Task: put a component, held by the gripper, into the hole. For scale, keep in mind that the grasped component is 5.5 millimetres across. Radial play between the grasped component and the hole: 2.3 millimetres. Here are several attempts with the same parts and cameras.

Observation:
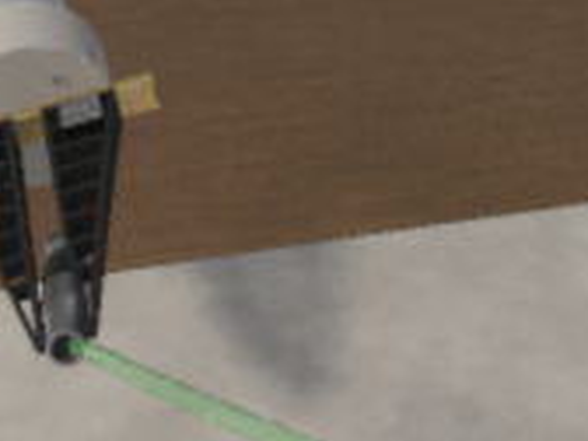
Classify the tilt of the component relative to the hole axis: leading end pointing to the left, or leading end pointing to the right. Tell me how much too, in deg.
left, 24.7°
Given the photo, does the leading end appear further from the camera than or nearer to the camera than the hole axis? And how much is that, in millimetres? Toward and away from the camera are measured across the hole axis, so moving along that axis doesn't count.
nearer, 12 mm
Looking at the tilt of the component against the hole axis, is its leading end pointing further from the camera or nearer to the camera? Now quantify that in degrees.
further, 9.8°
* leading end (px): [76, 345]
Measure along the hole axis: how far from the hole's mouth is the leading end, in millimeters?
Unclear at this size: roughly 4 to 34 mm. A closer look would help.

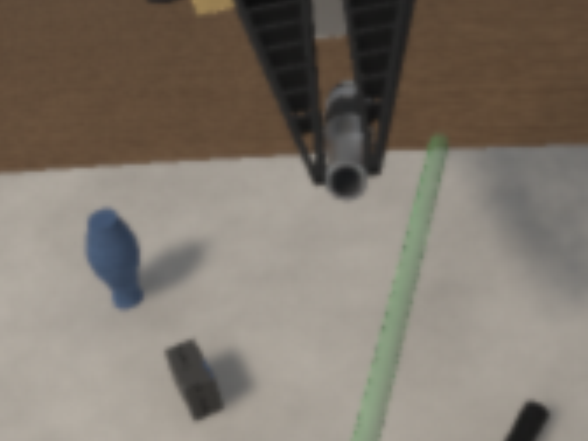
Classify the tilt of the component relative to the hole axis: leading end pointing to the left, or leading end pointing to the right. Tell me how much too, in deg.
right, 14.1°
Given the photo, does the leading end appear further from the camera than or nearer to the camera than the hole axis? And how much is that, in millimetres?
nearer, 12 mm
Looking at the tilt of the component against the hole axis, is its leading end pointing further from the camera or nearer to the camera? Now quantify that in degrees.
nearer, 16.5°
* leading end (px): [439, 142]
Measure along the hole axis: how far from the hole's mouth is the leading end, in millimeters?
Unclear at this size: roughly 0 to 21 mm. A closer look would help.

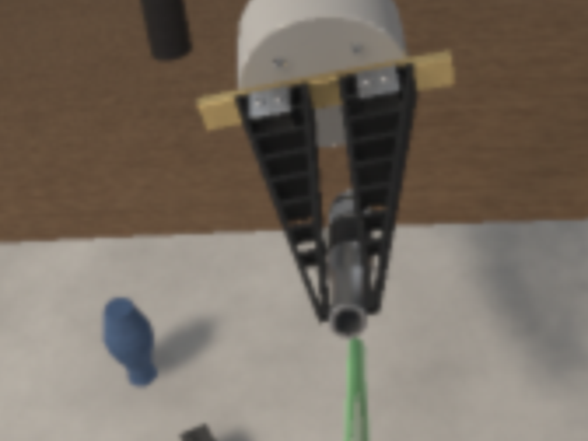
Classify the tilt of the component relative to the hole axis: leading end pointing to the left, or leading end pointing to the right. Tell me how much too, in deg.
right, 0.1°
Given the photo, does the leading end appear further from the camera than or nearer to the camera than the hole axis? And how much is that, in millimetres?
nearer, 1 mm
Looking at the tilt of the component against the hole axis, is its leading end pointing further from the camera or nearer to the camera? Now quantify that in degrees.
further, 16.8°
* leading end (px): [356, 346]
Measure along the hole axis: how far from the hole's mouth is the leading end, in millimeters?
Unclear at this size: roughly 0 to 29 mm. A closer look would help.

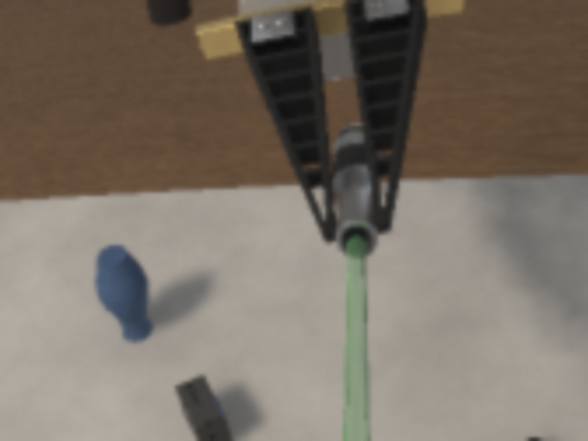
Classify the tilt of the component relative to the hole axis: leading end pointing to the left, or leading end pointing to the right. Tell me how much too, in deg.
0.0°
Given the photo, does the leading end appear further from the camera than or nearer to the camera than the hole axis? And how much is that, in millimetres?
0 mm
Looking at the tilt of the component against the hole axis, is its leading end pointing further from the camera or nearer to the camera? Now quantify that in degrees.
0.0°
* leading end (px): [356, 244]
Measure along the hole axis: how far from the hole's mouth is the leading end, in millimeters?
Unclear at this size: roughly 0 to 13 mm. A closer look would help.

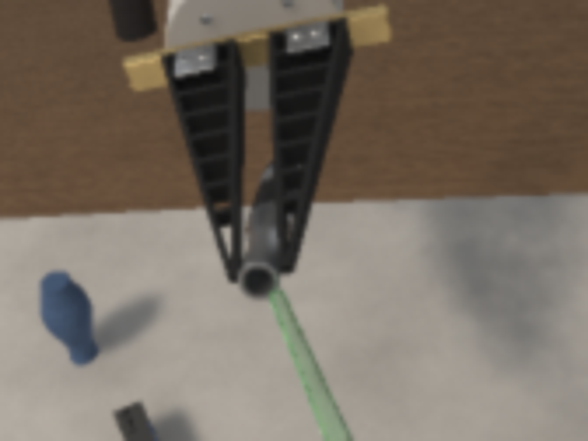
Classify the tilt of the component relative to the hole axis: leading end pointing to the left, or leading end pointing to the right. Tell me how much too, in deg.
left, 9.5°
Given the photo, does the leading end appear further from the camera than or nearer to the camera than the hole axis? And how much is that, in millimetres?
further, 2 mm
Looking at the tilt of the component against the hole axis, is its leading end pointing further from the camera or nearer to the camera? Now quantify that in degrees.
further, 10.8°
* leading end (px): [277, 296]
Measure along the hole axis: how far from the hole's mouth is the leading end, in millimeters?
Unclear at this size: roughly 0 to 12 mm. A closer look would help.

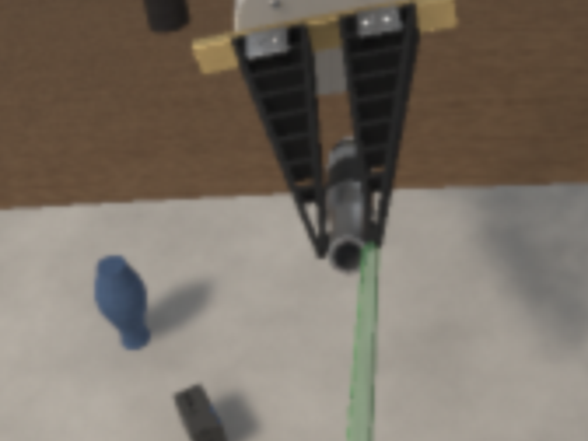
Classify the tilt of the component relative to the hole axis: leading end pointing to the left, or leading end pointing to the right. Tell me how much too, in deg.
right, 2.0°
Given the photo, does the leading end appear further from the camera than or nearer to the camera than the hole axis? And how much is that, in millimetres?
nearer, 5 mm
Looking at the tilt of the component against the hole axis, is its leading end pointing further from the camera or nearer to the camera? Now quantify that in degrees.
further, 1.2°
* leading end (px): [370, 251]
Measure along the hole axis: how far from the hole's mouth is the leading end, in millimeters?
Unclear at this size: roughly 0 to 18 mm. A closer look would help.

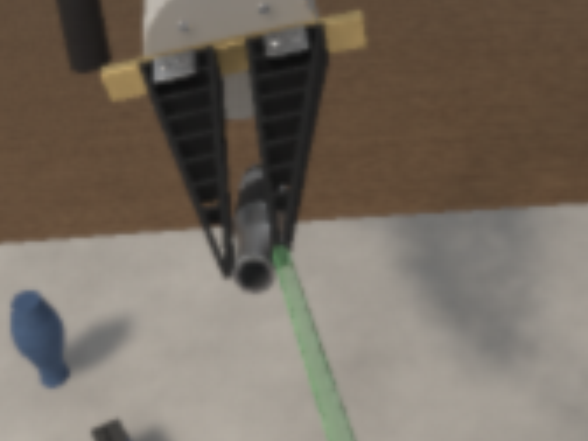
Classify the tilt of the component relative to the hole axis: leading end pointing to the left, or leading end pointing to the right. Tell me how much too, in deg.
left, 6.8°
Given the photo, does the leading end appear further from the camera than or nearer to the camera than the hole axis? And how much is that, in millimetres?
nearer, 8 mm
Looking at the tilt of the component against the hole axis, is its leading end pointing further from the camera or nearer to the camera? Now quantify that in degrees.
nearer, 1.3°
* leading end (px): [280, 253]
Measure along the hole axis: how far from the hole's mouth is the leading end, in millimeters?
Unclear at this size: roughly 0 to 11 mm. A closer look would help.

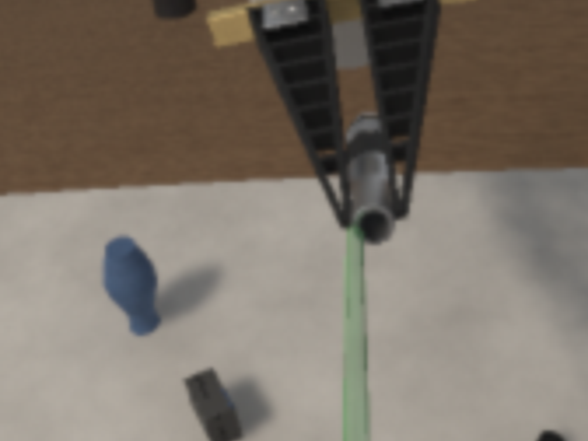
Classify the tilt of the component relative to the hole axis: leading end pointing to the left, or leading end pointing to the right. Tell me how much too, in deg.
left, 0.3°
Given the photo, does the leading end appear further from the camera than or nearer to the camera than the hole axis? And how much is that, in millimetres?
further, 2 mm
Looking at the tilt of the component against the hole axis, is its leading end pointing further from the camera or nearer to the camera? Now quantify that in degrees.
nearer, 1.8°
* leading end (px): [354, 234]
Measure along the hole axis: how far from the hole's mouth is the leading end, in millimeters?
Unclear at this size: roughly 0 to 10 mm. A closer look would help.
